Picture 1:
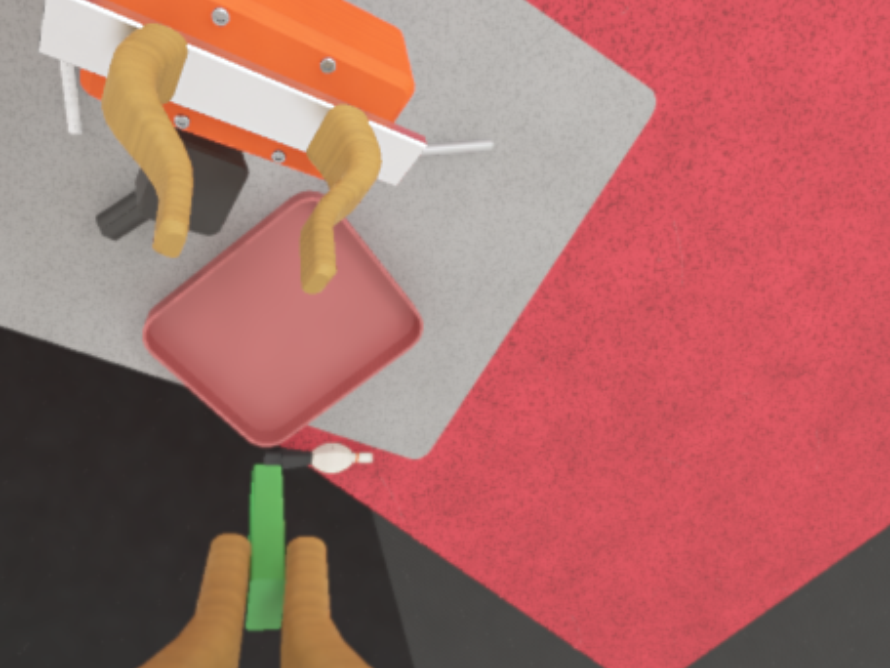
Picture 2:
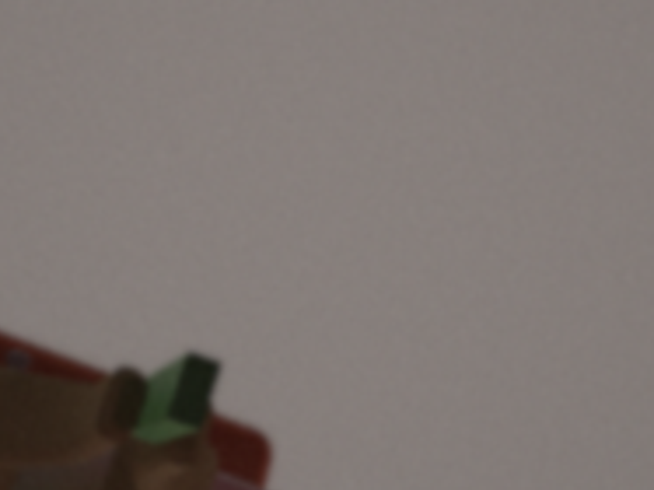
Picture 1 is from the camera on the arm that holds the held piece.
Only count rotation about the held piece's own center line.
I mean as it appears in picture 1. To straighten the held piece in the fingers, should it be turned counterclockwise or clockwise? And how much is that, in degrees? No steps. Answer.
1 degree counterclockwise
